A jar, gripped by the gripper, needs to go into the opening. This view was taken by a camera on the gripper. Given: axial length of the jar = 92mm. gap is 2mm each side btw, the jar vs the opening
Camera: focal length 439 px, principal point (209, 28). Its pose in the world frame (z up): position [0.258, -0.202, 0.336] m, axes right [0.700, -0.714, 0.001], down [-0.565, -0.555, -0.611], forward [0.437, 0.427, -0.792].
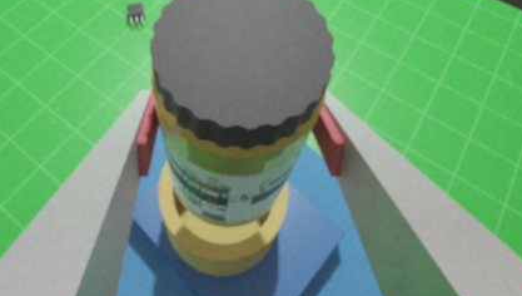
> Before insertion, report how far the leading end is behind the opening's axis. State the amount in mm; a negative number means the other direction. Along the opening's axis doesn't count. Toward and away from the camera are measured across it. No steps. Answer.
-5.0

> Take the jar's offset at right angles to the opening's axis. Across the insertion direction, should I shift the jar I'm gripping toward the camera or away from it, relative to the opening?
I should shift it away from the camera.

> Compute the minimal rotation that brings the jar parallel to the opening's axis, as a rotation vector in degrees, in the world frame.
[-2, 2, 0]

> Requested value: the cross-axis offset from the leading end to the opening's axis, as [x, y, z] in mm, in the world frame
[3.3, 3.8, 0.0]

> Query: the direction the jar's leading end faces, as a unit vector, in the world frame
[0.03, 0.03, -1.00]

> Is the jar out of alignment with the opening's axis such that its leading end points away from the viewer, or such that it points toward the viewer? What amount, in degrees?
2° away

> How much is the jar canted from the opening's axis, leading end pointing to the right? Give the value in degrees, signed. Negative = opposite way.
0

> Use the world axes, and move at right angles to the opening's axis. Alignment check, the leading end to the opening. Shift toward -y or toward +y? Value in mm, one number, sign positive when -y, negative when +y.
-3.8

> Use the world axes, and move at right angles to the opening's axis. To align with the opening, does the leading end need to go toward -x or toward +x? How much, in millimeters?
3.3 mm +x
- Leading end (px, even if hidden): (227, 167)
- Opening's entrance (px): (223, 188)
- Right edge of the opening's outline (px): (274, 194)
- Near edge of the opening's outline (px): (218, 243)
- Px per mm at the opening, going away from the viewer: 2.1
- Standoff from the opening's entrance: 41.1 mm
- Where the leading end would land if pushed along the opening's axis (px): (224, 198)
